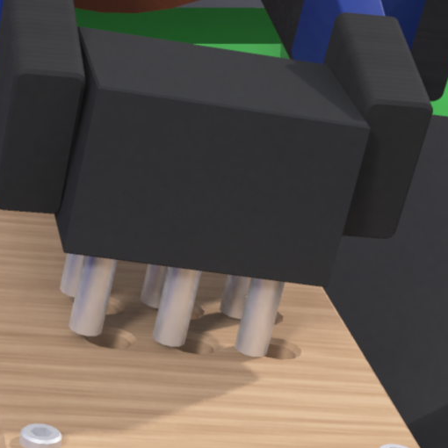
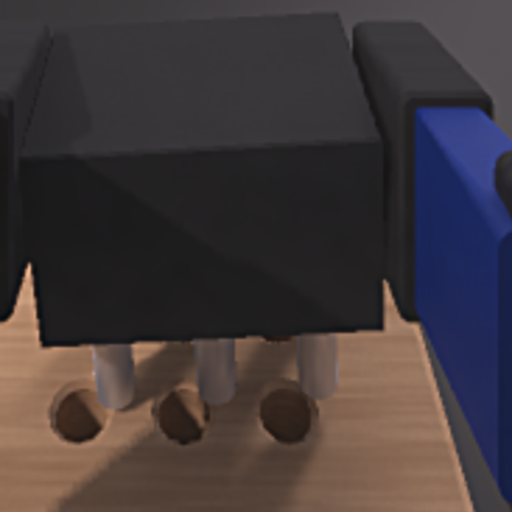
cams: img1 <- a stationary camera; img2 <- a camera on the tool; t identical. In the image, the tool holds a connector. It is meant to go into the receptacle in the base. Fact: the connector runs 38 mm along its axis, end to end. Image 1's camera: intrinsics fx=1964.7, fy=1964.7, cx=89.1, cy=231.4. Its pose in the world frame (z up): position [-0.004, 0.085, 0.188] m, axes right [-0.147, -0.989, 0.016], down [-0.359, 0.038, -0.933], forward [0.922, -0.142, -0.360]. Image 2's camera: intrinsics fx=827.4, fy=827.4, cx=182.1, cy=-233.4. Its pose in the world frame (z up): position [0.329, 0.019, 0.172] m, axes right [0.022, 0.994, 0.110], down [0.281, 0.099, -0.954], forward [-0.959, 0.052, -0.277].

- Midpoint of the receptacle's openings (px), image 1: (185, 325)
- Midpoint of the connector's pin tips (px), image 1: (162, 319)
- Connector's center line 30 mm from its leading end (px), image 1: (207, 125)
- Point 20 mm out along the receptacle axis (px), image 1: (205, 196)
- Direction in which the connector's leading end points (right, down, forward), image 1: [-0.19, 0.90, 0.38]
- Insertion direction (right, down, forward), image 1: [-0.12, 0.93, 0.34]
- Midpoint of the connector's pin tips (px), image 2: (215, 339)
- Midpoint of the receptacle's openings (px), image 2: (183, 360)
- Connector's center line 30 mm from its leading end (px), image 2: (201, 132)
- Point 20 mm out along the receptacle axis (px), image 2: (183, 231)
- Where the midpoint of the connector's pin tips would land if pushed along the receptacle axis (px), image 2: (215, 348)
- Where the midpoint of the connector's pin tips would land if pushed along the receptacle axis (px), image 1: (160, 328)

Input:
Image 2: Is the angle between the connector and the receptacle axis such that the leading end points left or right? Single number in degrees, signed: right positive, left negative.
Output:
4

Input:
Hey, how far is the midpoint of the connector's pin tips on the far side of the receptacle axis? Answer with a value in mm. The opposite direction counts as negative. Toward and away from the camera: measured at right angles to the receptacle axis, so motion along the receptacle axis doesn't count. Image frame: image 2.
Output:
2

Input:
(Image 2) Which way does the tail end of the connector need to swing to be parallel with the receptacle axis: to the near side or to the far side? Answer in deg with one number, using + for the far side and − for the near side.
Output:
-3

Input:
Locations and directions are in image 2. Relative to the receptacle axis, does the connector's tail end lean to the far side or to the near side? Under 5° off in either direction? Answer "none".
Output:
none

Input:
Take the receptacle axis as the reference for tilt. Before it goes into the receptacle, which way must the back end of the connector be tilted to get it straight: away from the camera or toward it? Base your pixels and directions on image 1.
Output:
The back end must be tilted 2° away from the camera.

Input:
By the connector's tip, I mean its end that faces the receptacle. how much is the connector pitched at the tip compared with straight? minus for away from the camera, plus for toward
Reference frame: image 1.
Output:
-2°
